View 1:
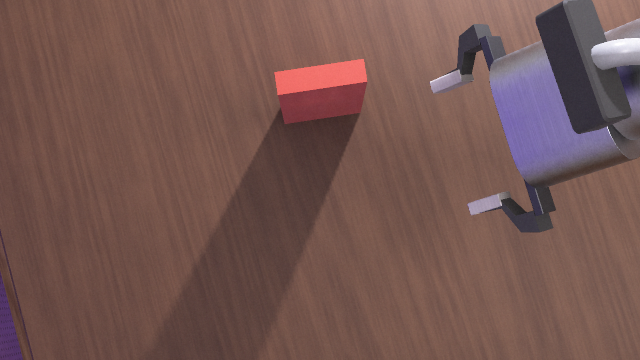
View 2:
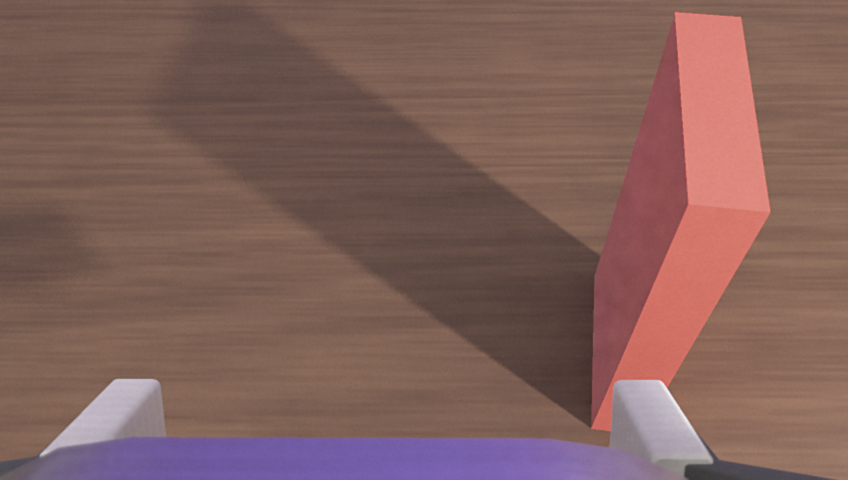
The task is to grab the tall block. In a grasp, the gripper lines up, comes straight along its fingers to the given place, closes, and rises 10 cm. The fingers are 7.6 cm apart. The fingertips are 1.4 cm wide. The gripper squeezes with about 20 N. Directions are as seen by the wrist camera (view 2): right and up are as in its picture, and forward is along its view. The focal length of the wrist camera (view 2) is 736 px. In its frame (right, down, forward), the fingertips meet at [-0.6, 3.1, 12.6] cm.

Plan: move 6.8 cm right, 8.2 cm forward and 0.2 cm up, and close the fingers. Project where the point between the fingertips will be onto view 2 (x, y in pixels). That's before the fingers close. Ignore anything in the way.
[643, 344]

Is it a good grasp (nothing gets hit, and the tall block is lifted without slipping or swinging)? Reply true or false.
true

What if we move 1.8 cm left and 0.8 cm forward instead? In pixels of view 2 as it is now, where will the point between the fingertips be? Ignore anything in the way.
[287, 411]

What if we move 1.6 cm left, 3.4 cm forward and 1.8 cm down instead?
[322, 466]

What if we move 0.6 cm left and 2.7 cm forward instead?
[361, 391]
